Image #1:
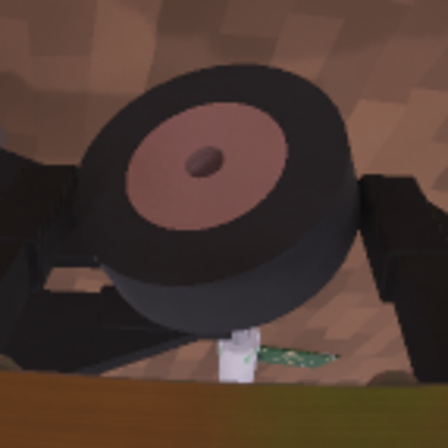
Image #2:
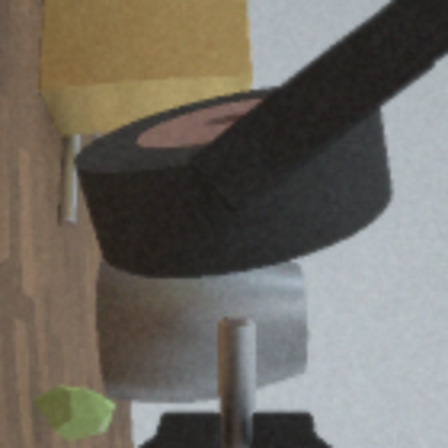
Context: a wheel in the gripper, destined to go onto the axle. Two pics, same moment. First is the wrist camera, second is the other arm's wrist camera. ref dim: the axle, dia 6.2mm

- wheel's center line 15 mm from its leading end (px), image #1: (205, 165)
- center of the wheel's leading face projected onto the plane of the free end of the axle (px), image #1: (229, 254)
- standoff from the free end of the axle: 16.6 mm
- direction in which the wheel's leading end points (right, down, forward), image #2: [0.20, 0.81, 0.55]
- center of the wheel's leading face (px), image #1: (230, 219)
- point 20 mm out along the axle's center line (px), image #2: (235, 194)
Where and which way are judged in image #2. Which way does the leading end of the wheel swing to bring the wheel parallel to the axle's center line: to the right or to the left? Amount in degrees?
left, 12 deg
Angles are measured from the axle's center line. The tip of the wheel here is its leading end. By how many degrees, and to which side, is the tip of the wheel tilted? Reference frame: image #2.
12° to the right
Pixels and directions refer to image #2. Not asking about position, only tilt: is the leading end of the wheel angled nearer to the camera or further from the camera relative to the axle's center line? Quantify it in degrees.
further, 16 deg
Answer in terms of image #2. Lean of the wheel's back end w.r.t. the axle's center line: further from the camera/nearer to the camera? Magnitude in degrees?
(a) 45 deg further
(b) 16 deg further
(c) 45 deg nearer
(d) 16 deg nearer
d
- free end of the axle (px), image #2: (236, 316)
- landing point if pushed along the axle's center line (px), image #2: (245, 319)
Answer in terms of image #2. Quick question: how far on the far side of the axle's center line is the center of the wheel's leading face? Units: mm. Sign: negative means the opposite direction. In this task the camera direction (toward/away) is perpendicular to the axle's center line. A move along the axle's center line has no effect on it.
-3.0
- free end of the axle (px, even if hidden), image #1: (244, 248)
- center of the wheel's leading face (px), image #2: (245, 216)
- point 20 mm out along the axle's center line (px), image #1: (247, 203)
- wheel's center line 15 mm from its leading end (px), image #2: (225, 125)
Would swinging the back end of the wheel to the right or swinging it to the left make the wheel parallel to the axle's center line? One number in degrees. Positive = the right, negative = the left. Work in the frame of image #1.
16
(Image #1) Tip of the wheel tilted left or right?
Right
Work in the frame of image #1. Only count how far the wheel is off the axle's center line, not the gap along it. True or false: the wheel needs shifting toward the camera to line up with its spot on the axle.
False
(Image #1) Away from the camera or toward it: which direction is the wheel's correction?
Away from the camera.
